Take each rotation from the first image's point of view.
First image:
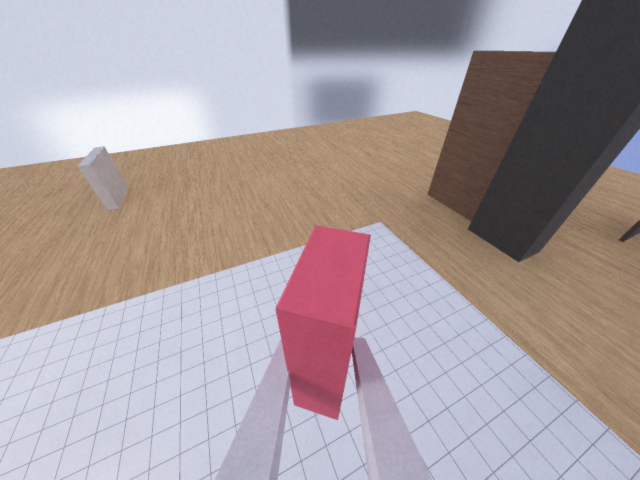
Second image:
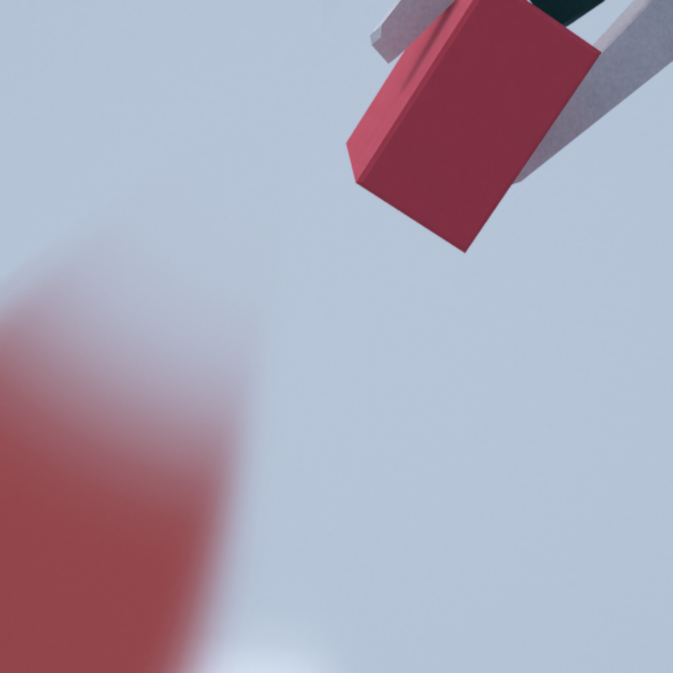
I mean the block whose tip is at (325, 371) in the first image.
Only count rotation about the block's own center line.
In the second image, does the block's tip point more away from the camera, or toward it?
Toward

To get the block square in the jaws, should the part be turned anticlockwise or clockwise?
Anticlockwise
